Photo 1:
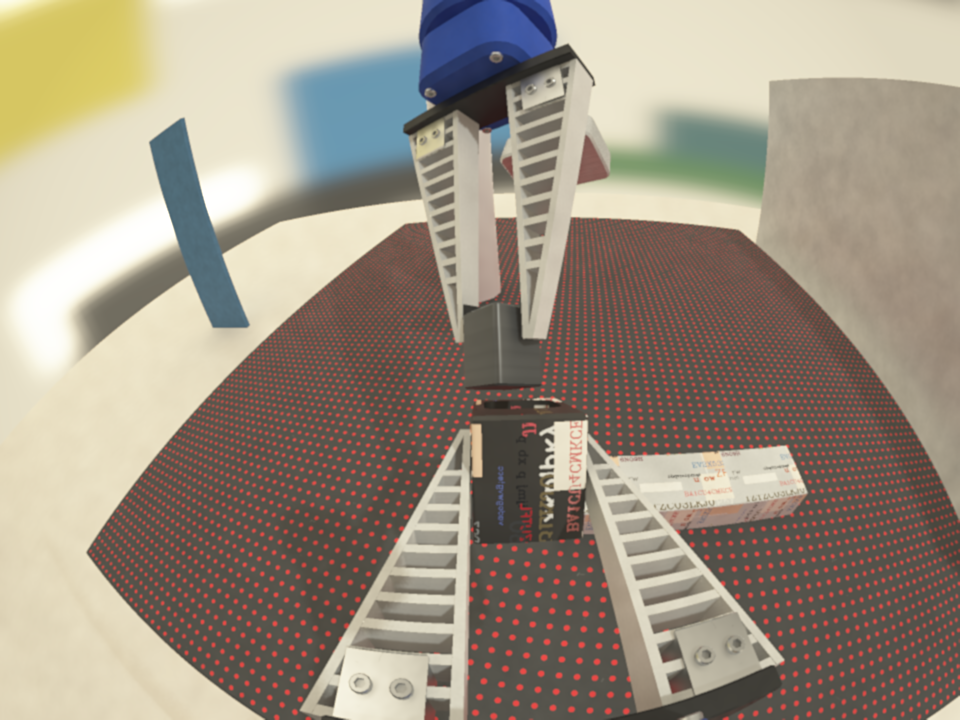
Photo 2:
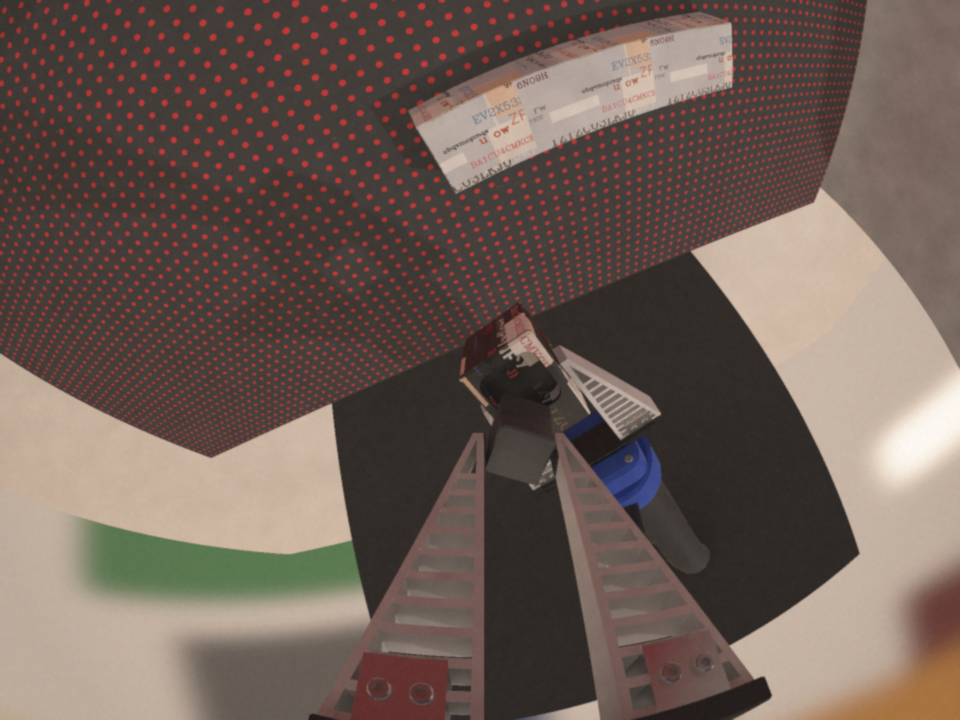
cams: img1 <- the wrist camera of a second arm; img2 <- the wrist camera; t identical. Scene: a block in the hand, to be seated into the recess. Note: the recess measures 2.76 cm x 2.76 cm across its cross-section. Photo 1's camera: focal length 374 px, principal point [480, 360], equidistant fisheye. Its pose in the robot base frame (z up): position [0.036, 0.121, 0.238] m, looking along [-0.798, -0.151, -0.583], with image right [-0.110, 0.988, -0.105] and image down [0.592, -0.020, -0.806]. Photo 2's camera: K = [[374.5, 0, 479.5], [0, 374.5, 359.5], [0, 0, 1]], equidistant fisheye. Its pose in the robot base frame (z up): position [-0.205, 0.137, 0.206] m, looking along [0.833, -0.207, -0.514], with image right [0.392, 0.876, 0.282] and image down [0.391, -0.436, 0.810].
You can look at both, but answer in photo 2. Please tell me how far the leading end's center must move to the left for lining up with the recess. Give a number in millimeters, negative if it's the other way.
-3

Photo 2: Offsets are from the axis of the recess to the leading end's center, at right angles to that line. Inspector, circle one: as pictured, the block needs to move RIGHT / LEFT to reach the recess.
Right

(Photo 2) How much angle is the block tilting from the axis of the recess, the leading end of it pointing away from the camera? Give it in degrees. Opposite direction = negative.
6.7

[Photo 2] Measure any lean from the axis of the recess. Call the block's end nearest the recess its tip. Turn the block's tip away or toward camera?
toward

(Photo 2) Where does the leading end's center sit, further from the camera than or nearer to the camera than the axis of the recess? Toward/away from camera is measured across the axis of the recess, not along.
further

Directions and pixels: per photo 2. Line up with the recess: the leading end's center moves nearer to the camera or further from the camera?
nearer

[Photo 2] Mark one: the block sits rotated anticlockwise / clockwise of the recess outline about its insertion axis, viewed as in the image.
anticlockwise

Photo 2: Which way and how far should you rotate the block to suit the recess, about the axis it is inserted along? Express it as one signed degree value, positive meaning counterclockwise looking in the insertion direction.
-35.9°

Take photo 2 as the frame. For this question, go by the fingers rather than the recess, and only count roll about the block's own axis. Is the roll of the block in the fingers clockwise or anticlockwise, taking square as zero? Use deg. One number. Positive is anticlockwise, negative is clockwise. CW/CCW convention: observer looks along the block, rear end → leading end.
-16.5

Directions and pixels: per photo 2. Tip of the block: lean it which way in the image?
Left

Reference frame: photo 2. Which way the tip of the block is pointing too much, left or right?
It points too much to the right.

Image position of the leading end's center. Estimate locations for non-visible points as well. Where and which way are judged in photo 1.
[502, 388]

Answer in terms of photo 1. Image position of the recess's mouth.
[520, 404]

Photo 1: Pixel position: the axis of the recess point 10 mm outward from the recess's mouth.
[520, 377]

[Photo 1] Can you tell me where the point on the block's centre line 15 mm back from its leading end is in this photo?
[501, 345]

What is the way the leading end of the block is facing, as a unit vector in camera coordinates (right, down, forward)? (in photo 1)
[0.03, 0.99, -0.14]

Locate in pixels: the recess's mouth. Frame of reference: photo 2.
[521, 389]

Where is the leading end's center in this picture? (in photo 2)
[519, 420]

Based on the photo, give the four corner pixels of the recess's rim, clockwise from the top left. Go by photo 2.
[473, 384], [530, 346], [566, 394], [512, 428]

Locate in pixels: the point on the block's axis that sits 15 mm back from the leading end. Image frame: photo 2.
[519, 439]

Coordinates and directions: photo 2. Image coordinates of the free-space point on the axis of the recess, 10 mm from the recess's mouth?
[523, 402]

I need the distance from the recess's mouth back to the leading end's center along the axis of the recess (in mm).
7

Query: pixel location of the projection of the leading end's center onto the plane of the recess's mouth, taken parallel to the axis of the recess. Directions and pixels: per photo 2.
[518, 411]

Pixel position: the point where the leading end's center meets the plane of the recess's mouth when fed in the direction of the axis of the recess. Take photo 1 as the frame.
[503, 407]
